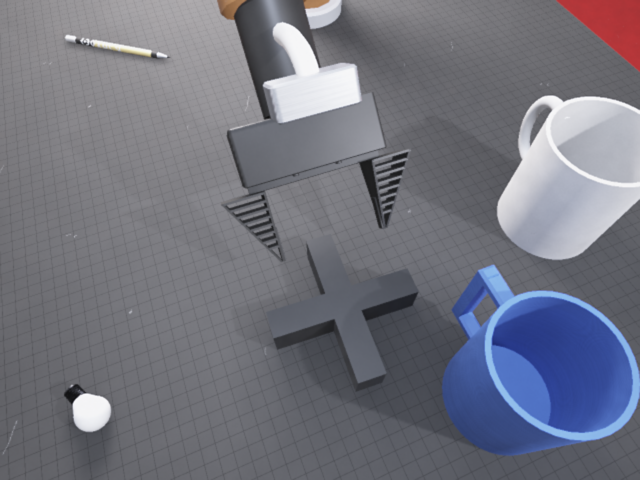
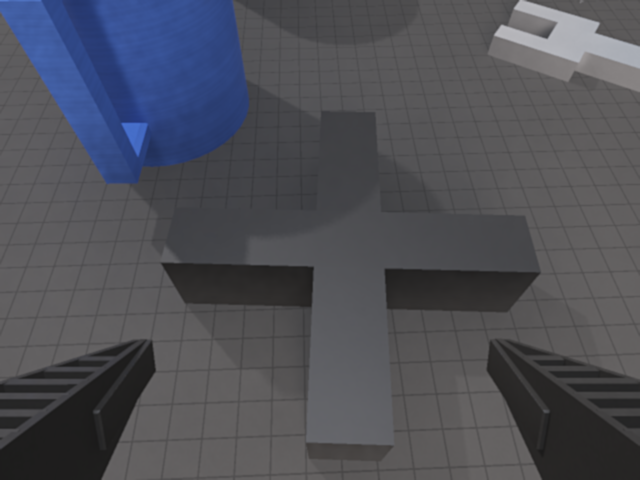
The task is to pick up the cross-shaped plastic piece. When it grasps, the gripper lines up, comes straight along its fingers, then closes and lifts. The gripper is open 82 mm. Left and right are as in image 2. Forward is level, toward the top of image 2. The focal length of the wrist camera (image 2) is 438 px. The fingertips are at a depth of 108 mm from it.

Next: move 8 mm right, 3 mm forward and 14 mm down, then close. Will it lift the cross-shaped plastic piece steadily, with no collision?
Yes

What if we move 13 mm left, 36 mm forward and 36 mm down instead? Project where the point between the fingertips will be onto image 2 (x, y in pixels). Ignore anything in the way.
[285, 289]

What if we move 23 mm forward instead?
[320, 273]
